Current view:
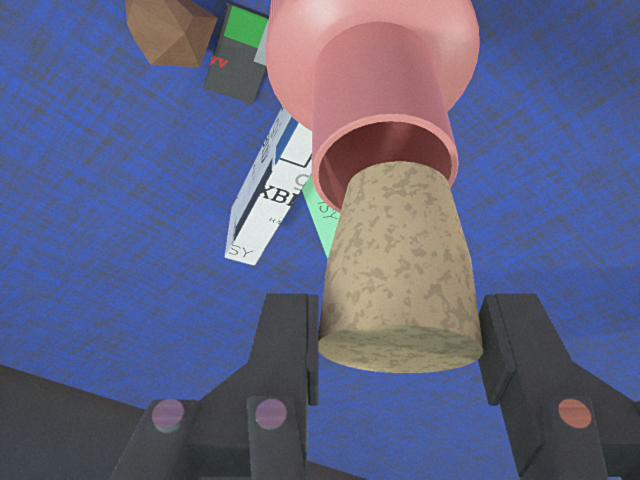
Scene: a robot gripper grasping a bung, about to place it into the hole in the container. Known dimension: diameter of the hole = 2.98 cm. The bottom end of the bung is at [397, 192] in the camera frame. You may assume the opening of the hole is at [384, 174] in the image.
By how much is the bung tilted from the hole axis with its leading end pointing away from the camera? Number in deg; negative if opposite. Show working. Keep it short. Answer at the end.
If it were straight, the bung would be seen about 46° from end-on
It's seen about 56° from end-on
Its tail end leans 56 - 46 = 10° farther from the camera, so its leading end points closer to the camera
Final answer: -10

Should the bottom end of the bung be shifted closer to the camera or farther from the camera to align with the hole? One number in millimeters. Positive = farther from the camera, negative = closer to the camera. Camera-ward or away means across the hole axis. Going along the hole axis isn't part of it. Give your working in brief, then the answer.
Leading end at [397, 192], hole at [384, 174]
Gap along the axis ≈ 4.3 mm
Pushed straight in, it lands at [395, 178]
Its miss has a component of 5.3 px farther from the camera
Scale that way ≈ 3.21 px/mm
Offset = 5.3 / 3.21 = 1.7 mm
Final answer: -1.7

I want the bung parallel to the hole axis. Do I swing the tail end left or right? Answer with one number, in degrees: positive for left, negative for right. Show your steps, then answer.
Leading end at [397, 192]
30 mm back along its center line: [398, 321]
If it were straight, that would be at [413, 307]
The difference has a component of 16.8 px left
At about 5.32 px/mm, that's 16.8 / 5.32 = 3.2 mm
Its tail end leans asin(3.2 / 30) = 6° that way, so its leading end points right
Final answer: -6
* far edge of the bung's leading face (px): [401, 217]
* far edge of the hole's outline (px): [390, 218]
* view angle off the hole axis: 44 deg
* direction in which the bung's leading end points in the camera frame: [0.07, -0.88, 0.47]
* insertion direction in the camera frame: [0.00, -0.77, 0.64]
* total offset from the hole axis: 2.9 mm
